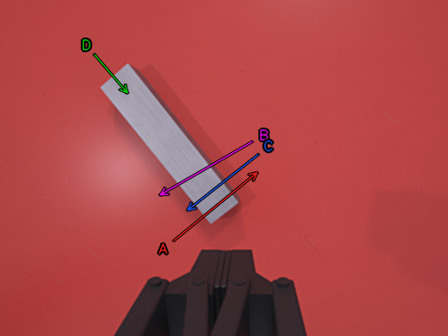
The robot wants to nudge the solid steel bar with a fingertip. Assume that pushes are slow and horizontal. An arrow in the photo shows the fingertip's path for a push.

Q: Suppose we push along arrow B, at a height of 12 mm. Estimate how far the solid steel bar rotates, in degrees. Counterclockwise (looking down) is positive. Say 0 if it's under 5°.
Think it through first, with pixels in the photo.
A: The push goes from (252, 141) to (160, 194).
In the photo, it goes mostly left.
The center of mass is at (174, 145).
The push's line passes below the center of mass.
Pushing left, below the center of mass, turns it clockwise.
Answer: -56
